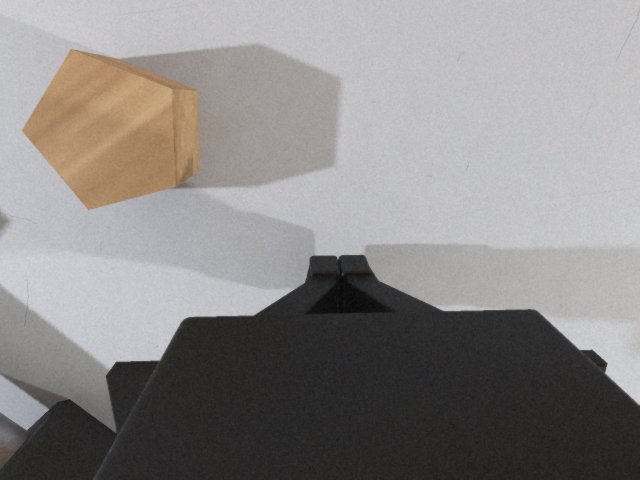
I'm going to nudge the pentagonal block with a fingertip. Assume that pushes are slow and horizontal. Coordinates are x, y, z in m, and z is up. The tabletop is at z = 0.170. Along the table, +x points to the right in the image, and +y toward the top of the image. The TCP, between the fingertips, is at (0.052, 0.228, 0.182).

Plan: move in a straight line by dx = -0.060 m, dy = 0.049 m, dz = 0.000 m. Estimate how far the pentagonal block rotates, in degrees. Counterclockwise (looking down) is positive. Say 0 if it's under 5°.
0

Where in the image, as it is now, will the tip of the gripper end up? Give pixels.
(150, 146)

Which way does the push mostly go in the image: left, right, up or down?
left

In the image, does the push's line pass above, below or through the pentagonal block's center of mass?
Through it
